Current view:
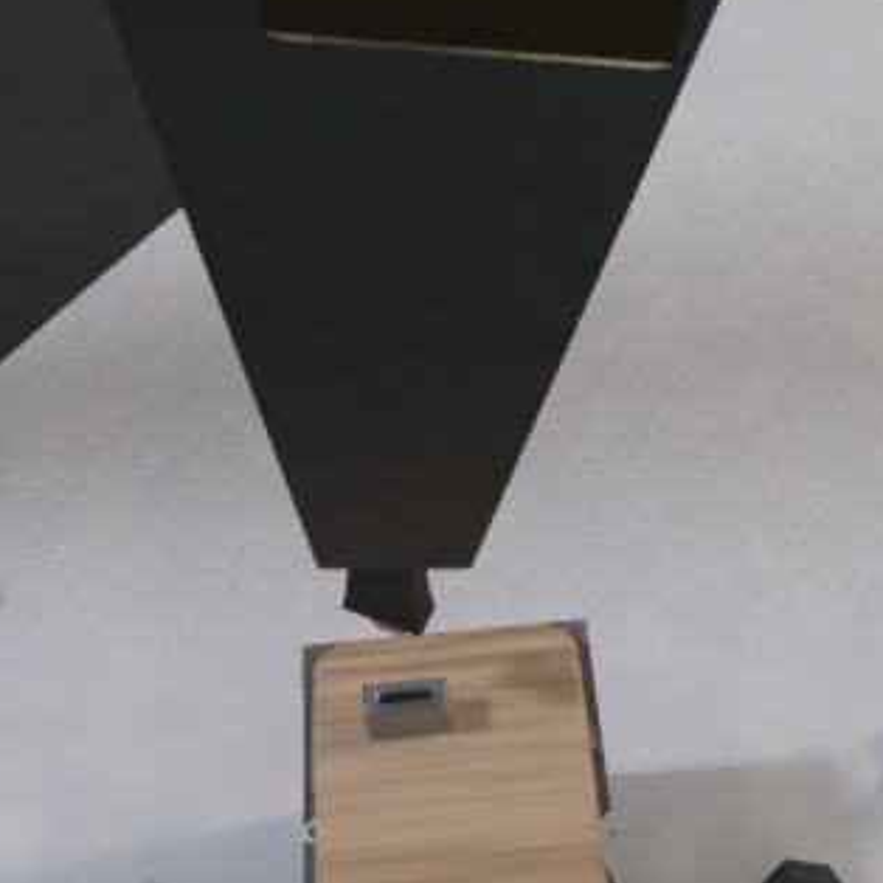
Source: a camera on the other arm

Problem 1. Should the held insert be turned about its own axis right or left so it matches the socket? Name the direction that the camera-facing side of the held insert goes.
right
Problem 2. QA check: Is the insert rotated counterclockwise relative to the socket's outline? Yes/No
No
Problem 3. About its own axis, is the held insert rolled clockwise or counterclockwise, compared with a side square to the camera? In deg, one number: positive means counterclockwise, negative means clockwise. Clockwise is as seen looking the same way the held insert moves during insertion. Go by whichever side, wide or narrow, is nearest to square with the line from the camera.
-27
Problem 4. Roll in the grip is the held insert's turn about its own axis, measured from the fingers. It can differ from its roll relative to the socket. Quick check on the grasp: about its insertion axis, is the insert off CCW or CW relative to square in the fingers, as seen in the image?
CW
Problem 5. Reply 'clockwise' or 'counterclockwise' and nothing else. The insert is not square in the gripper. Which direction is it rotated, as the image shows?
clockwise
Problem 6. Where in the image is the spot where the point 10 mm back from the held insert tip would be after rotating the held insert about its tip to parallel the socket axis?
(378, 583)
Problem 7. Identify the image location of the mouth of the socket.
(405, 695)
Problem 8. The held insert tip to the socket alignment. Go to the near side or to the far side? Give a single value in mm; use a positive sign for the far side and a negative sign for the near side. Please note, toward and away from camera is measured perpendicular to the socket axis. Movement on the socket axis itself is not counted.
-5.0
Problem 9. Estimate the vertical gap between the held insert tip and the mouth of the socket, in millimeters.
7.7
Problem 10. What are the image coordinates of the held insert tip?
(390, 630)
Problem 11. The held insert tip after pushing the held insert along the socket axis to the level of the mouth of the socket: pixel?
(398, 663)
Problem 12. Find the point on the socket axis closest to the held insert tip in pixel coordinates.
(396, 663)
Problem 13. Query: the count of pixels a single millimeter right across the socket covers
7.9
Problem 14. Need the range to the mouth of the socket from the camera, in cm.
17.4 cm
